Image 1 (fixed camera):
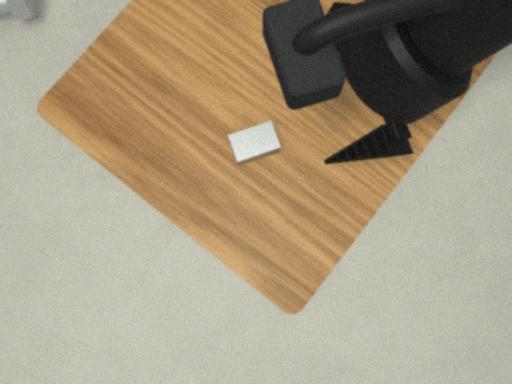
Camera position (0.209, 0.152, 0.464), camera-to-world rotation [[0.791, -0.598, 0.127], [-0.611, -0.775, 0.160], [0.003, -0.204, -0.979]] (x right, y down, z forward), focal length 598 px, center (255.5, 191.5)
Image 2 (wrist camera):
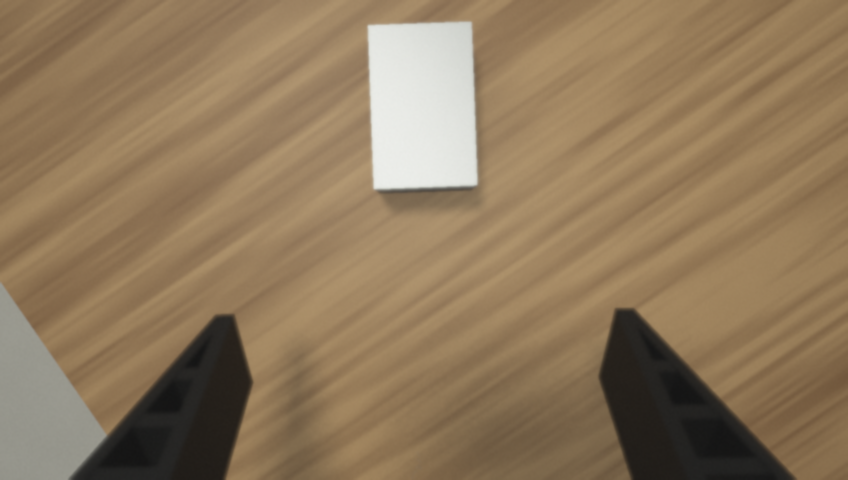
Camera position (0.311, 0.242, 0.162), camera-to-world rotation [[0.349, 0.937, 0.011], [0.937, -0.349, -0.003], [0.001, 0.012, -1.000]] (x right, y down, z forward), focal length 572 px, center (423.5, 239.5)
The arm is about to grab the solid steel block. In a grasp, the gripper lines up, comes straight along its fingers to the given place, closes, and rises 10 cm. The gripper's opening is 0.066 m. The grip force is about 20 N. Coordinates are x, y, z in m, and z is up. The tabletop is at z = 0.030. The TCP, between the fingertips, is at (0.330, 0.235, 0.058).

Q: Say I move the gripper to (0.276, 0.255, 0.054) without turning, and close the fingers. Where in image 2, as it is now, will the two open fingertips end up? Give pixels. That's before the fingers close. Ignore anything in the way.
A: (246, 38) and (598, 32)

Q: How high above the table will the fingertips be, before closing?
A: 0.024 m

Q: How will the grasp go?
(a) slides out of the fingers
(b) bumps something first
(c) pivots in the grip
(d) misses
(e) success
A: d
